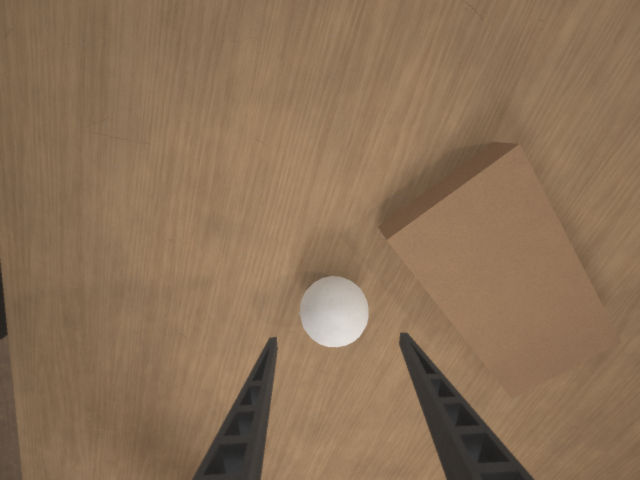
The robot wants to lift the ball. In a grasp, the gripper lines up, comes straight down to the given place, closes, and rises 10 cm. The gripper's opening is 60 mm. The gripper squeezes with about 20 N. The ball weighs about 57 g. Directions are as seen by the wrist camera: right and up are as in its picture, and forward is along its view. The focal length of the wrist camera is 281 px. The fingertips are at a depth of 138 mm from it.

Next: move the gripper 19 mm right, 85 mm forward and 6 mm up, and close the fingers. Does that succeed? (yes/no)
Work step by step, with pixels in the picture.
Open fingertips: (318, 295) and (393, 293)
Their height above the table: 34 mm
Way in: a finger hits the ball at (318, 309).
Answer: no
